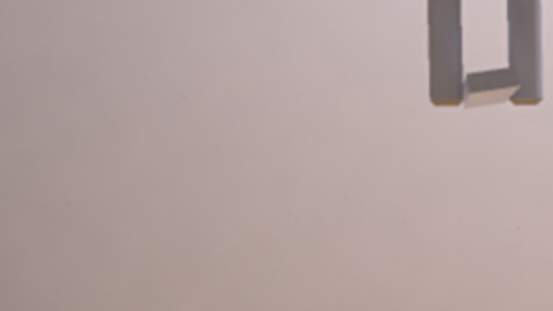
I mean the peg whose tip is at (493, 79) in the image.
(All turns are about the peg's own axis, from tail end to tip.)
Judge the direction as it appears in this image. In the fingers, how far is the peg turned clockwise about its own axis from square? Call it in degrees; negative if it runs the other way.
-8
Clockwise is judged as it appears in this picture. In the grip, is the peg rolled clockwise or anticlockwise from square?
anticlockwise
